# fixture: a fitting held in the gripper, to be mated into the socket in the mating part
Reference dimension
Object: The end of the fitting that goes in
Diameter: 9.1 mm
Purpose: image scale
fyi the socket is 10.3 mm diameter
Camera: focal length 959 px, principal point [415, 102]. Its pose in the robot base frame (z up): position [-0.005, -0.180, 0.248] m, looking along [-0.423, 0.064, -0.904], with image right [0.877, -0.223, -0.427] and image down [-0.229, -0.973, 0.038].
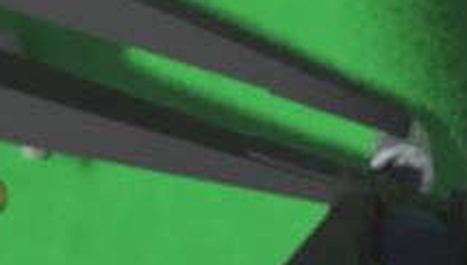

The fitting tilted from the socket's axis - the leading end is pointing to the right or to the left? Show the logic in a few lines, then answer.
Leading end at [380, 186]
30 mm back along its center line: [403, 228]
If it were straight, that would be at [376, 230]
The difference has a component of 26.9 px to the right
At about 5.51 px/mm, that's 26.9 / 5.51 = 4.9 mm
Its back end leans asin(4.9 / 30) = 9° that way, so its leading end points to the left
Final answer: Left
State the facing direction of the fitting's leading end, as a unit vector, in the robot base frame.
[-0.53, 0.27, -0.81]
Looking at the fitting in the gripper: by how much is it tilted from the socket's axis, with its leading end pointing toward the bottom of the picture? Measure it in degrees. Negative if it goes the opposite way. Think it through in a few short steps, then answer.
Leading end at [380, 186]
30 mm back along its center line: [403, 228]
If it were straight, that would be at [376, 230]
The difference has a component of 0.9 px toward the top of the picture
At about 5.29 px/mm, that's 0.9 / 5.29 = 0.2 mm
Its back end leans asin(0.2 / 30) = 0° that way
Final answer: 0
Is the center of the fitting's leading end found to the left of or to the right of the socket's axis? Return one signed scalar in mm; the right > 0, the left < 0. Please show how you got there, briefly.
Leading end at [380, 186], socket at [401, 175]
Gap along the axis ≈ 18.6 mm
Pushed straight in, it lands at [382, 165]
Its miss has a component of 19.7 px to the left
Scale that way ≈ 4.32 px/mm
Offset = 19.7 / 4.32 = 4.6 mm
Final answer: -4.6
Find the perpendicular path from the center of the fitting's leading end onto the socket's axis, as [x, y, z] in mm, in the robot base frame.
[3.3, -3.3, -2.3]
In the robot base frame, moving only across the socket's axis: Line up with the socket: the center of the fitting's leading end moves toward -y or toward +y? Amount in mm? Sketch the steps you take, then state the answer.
Move to the right ≈ 4.6 mm, along [0.87, -0.22, -0.44]
Move toward the bottom of the picture ≈ 2.4 mm, along [-0.30, -0.95, -0.12]
y: 4.6 × -0.22 + 2.4 × -0.95 = -3.3 mm
Final answer: 3.3 mm -y
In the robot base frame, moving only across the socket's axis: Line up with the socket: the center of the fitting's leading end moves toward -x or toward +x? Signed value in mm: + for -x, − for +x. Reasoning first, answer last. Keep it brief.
Move to the right ≈ 4.6 mm, along [0.87, -0.22, -0.44]
Move toward the bottom of the picture ≈ 2.4 mm, along [-0.30, -0.95, -0.12]
x: 4.6 × 0.87 + 2.4 × -0.3 = 3.3 mm
Final answer: -3.3
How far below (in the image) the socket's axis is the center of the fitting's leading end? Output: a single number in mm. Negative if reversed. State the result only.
-2.4
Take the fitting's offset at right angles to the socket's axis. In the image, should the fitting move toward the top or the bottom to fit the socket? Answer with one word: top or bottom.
bottom
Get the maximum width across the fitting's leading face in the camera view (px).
41
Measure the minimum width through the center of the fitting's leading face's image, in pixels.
39
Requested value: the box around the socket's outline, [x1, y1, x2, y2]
[379, 154, 423, 197]
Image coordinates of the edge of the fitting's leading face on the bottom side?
[380, 206]
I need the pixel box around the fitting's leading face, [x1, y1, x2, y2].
[359, 167, 400, 206]
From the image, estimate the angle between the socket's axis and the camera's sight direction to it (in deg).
15
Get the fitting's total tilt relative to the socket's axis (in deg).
9
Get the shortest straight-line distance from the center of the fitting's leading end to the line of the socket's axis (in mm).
5.2
